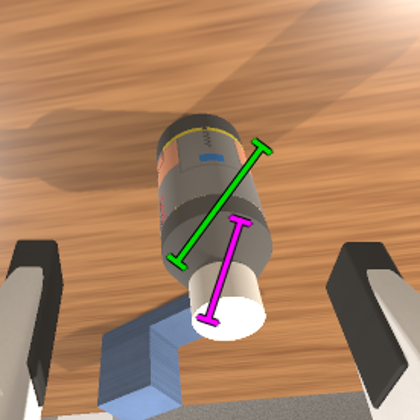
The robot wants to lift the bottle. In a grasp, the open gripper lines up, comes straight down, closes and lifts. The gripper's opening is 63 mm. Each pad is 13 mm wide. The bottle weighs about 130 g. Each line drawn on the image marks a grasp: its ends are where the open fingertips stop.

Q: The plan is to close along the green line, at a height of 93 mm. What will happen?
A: A finger hits the bottle on the way in.
